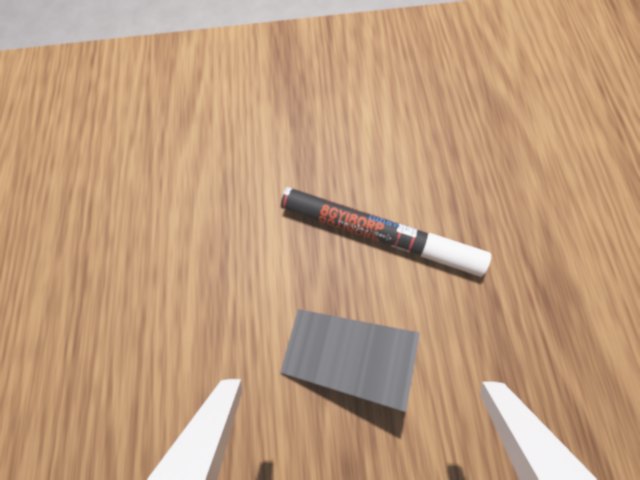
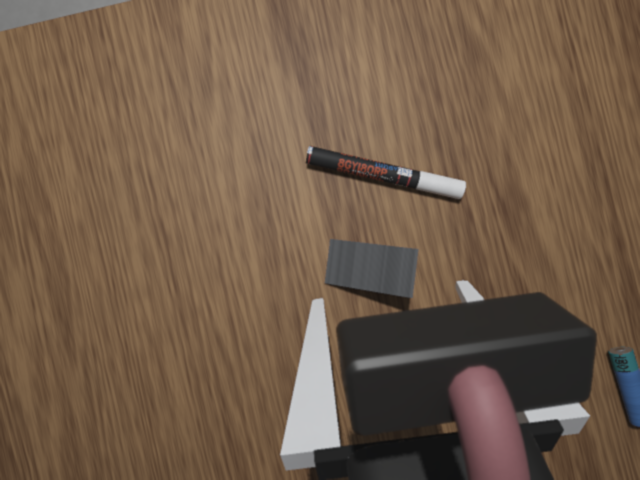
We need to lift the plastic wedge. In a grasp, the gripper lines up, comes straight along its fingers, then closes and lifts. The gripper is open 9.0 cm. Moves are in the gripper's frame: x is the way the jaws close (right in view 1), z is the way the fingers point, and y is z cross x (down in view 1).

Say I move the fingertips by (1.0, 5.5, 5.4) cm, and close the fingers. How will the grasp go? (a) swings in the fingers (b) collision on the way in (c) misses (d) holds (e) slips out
e

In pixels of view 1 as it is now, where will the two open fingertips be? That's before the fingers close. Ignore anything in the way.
(290, 394) and (450, 395)

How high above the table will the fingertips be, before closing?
1.6 cm
